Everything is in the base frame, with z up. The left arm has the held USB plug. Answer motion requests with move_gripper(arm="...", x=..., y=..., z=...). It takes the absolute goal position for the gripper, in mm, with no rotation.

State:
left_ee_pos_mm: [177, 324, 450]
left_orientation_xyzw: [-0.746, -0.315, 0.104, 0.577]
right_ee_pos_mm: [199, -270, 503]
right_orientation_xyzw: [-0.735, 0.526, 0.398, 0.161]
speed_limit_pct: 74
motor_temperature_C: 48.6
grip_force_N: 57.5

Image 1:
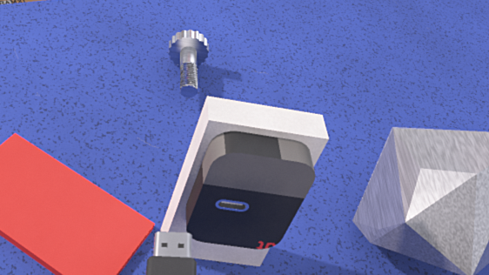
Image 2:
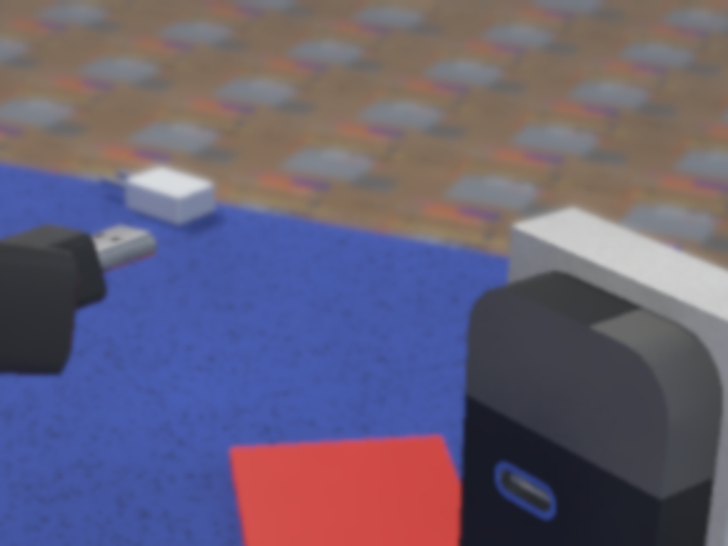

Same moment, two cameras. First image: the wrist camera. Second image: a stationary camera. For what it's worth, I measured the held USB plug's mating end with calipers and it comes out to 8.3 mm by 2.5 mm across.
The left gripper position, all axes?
[177, 324, 450]
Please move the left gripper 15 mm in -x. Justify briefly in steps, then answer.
Now at [177, 324, 450]
Move by [-15, 0, 0]
x: 177 - 15 = 162
y: 324 + 0 = 324
z: 450 + 0 = 450
=> move_gripper(arm="left", x=162, y=324, z=450)
